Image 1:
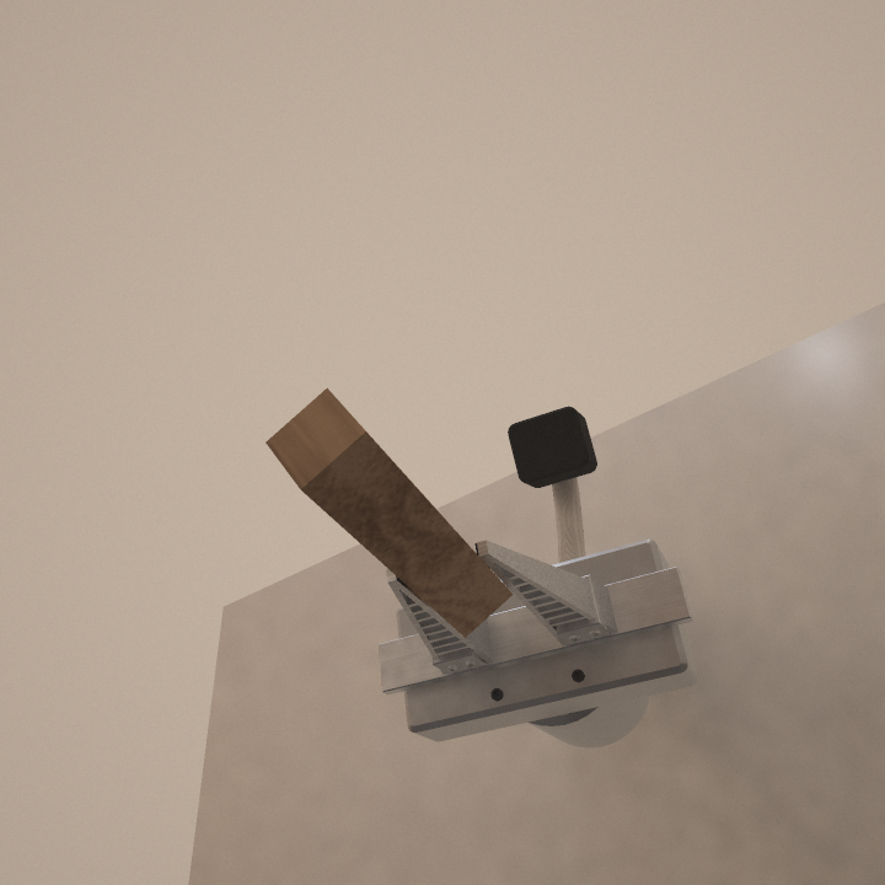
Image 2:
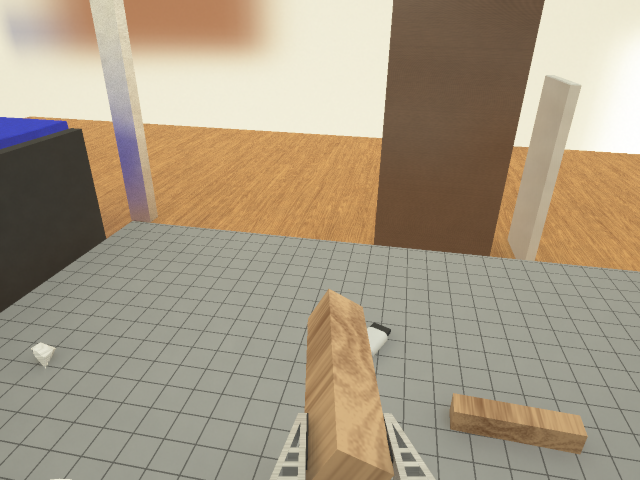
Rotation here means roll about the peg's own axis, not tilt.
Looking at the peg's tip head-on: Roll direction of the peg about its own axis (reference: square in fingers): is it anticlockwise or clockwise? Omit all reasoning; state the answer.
anticlockwise
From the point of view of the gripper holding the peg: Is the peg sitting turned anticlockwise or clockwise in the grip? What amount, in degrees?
clockwise, 31°
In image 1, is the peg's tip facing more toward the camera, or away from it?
toward
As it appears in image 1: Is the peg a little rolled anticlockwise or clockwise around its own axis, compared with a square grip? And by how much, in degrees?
anticlockwise, 31°
